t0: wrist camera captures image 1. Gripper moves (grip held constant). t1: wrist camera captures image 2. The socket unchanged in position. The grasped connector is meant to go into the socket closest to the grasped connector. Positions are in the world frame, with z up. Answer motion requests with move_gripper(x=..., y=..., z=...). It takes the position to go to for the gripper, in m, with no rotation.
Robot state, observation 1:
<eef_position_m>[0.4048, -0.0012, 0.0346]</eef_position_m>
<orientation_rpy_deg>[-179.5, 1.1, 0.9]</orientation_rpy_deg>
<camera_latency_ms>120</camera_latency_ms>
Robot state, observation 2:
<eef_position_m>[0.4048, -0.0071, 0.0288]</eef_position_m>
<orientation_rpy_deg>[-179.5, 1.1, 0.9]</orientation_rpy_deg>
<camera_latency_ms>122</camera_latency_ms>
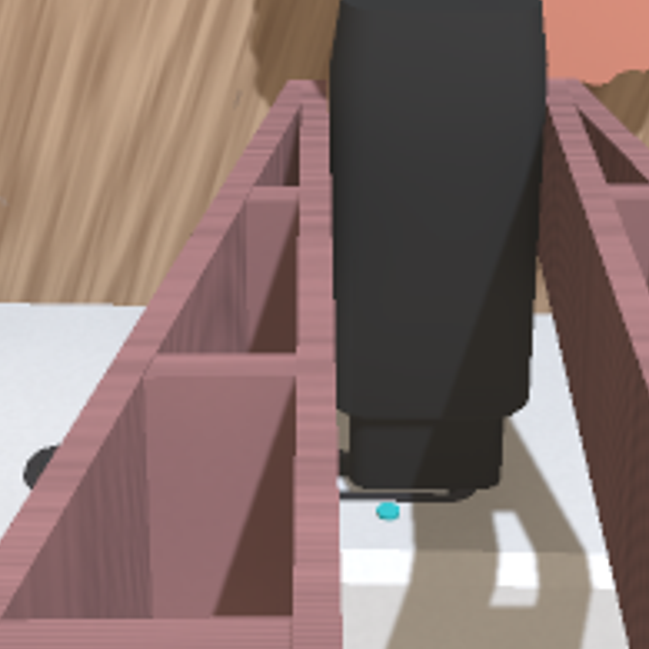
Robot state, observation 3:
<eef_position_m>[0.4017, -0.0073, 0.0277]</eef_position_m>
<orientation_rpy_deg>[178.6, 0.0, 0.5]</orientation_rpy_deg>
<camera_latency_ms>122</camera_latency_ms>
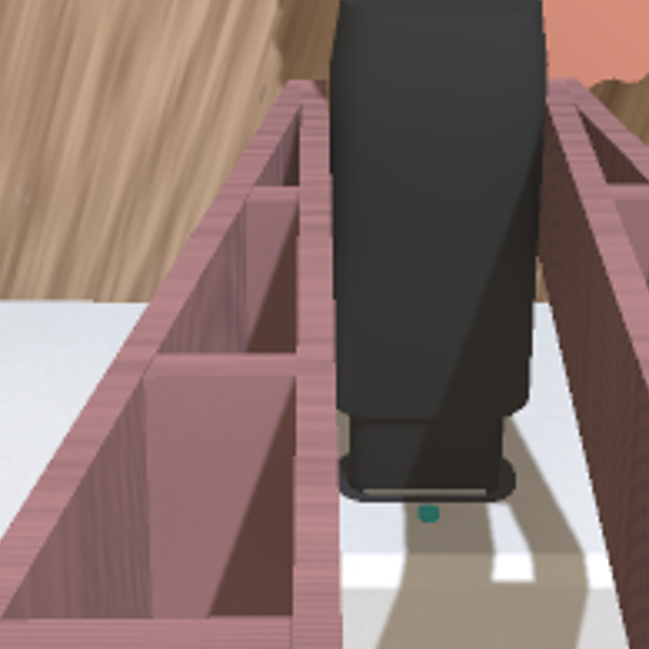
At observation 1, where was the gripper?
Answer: [0.4048, -0.0012, 0.0346]
